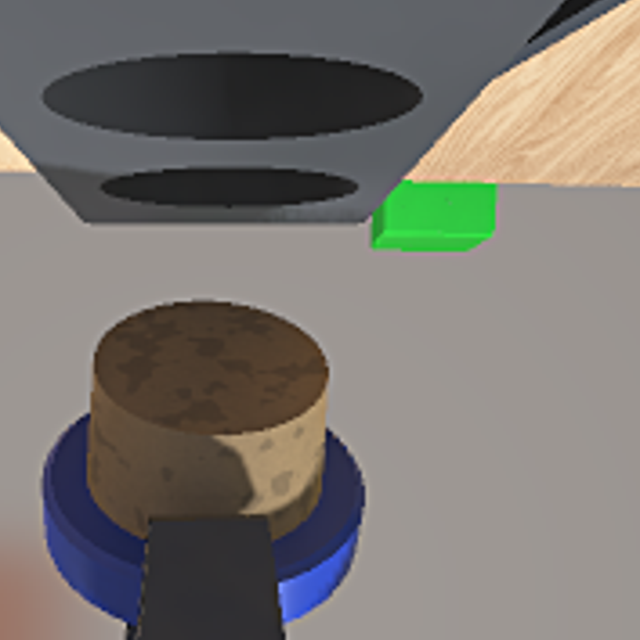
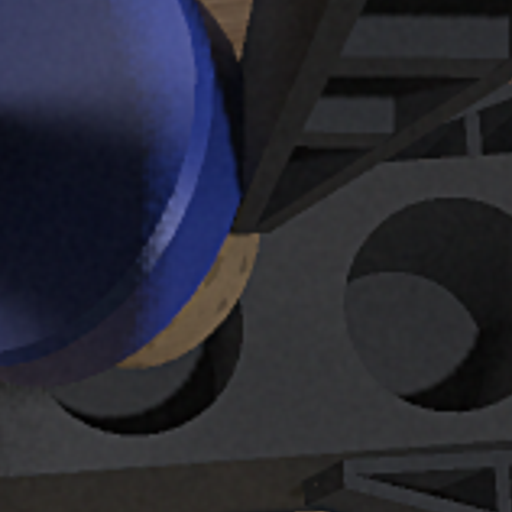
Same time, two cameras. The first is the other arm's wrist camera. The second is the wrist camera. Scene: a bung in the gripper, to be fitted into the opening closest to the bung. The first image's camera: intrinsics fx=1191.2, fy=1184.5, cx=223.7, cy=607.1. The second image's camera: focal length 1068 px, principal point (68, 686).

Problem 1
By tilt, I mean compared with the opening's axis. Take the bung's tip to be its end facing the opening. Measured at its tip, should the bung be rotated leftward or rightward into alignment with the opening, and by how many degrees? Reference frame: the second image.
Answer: Leftward, 34°
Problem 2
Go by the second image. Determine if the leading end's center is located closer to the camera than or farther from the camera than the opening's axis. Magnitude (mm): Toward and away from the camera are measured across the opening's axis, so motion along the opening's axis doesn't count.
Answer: Farther, 1.9 mm
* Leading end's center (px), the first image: (211, 363)
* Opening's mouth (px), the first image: (229, 189)
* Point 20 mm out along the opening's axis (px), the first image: (229, 390)
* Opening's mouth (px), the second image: (134, 327)
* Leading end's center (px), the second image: (151, 250)
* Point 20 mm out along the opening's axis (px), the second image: (149, 257)
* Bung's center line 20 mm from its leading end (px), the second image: (38, 166)
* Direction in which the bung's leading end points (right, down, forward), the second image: [0.56, 0.03, 0.83]
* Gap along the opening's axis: 17.2 mm
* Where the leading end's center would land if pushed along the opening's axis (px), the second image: (138, 311)
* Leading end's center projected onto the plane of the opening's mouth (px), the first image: (211, 188)
